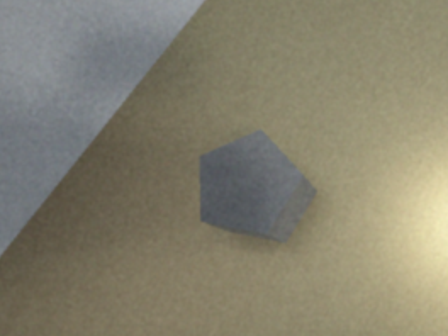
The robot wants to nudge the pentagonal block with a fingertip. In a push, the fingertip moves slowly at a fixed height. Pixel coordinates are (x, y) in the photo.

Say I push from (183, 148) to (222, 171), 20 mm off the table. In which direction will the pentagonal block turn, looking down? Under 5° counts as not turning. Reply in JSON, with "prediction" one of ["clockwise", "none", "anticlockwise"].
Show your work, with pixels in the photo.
In the photo, it goes mostly right.
The center of mass is at (257, 190).
The push's line passes through the center of mass.
Pushing right, through the center of mass, slides it with almost no turn.
Answer: {"prediction": "none"}
